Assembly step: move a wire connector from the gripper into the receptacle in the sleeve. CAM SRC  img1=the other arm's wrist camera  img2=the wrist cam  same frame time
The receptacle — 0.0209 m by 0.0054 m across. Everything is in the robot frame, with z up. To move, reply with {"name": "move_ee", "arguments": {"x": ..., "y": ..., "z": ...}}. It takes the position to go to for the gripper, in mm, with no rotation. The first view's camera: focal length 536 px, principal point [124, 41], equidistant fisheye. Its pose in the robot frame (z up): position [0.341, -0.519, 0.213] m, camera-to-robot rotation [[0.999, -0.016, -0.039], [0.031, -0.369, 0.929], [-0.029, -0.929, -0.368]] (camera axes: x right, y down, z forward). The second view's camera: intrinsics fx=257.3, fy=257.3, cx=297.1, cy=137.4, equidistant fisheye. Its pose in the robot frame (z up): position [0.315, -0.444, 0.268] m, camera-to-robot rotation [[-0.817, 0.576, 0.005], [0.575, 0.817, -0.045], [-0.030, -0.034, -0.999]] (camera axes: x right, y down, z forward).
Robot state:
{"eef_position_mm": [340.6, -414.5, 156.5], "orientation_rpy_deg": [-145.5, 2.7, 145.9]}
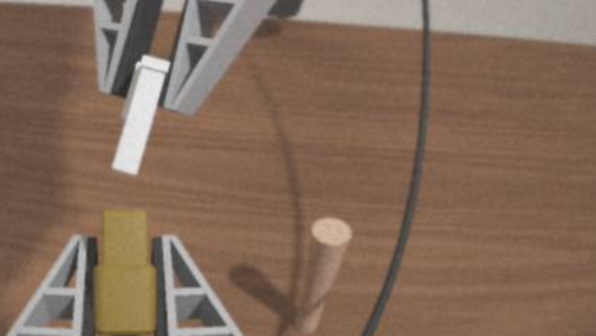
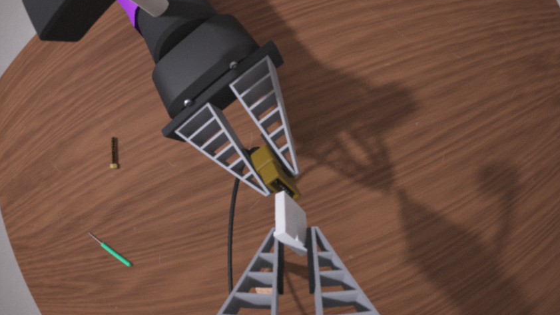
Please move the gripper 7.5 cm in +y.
{"name": "move_ee", "arguments": {"x": 340.6, "y": -339.5, "z": 156.5}}
